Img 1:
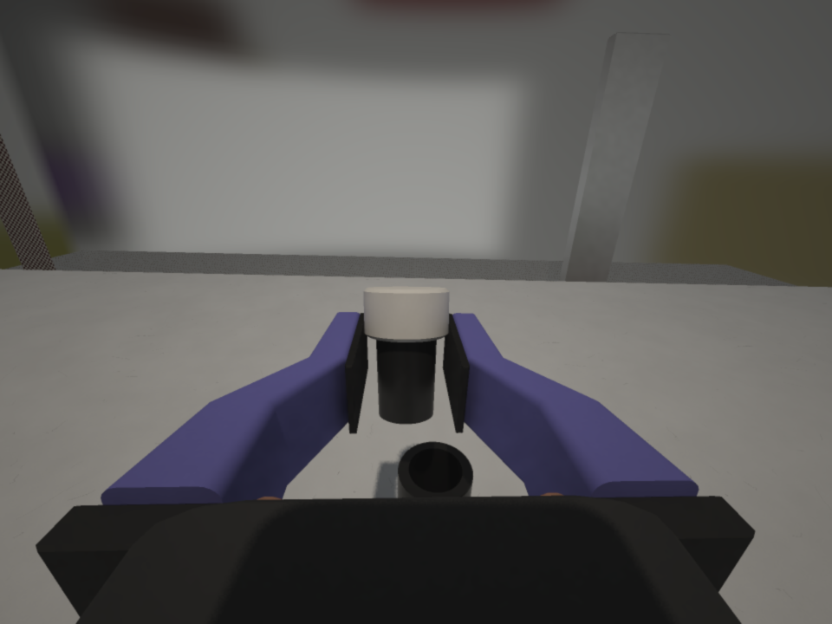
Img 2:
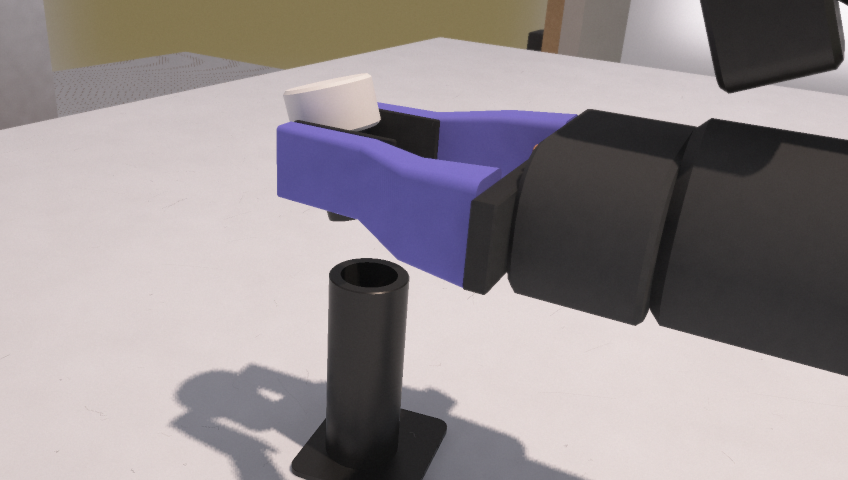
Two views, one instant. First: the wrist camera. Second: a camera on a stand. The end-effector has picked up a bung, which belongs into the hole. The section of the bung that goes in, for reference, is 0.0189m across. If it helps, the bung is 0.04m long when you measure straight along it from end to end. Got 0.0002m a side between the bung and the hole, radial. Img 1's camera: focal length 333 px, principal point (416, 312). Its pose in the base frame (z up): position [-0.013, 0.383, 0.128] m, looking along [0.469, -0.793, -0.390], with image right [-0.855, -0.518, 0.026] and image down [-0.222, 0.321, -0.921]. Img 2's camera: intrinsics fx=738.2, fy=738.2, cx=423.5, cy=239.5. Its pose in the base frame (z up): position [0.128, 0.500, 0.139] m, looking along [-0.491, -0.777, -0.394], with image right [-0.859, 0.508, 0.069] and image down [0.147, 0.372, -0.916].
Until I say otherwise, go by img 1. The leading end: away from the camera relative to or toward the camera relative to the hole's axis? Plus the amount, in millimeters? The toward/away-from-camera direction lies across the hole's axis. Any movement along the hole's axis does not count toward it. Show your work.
Img 1: leading end at (406, 412), hole at (435, 468)
Img 2: leading end at (356, 212), hole at (369, 274)
Let g be the gap along the axis, d the offset away from img 1's camera, and s the offset to the right in img 1
s ≈ -10.7 mm
In img 1 it looks 15.6 mm out along the axis: 0.67 g + 0.74 d + 0.05 s = 15.6
In img 2 it looks -4.7 mm across the axis (right is positive): -0.83 d + 0.55 s = -4.7
Solving: g = 25.7 mm, d = -1.4 mm
Answer: Toward, 1.4 mm

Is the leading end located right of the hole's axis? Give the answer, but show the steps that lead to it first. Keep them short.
Leading end at (406, 412), hole at (435, 468)
Gap along the axis ≈ 25.8 mm
Pushed straight in, it lands at (405, 470)
Its miss has a component of 30.2 px left
Scale that way ≈ 2.81 px/mm
Offset = 30.2 / 2.81 = 10.7 mm
Answer: No

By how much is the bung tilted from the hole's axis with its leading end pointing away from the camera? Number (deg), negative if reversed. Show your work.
If it were straight, the bung would be seen about 50° from end-on
It's seen about 67° from end-on
Its tail end leans 67 - 50 = 17° away from the camera, so its leading end points toward the camera
Answer: -17

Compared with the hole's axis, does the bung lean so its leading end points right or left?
Right
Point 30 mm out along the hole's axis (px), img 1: (440, 400)
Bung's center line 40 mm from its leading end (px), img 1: (406, 288)
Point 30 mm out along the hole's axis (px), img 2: (373, 189)
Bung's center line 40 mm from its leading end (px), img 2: (326, 82)
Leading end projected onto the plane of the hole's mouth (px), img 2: (354, 287)

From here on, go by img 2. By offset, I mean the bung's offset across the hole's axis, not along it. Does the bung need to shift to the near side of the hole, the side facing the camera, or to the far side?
far

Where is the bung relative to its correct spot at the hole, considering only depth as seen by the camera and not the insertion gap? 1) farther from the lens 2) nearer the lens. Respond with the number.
2

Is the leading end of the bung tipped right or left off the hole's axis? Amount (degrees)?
Right, 15°

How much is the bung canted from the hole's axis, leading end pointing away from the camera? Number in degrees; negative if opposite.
-8

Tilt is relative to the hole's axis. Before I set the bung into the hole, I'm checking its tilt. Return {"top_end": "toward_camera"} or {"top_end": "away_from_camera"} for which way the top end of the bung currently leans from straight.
{"top_end": "away_from_camera"}
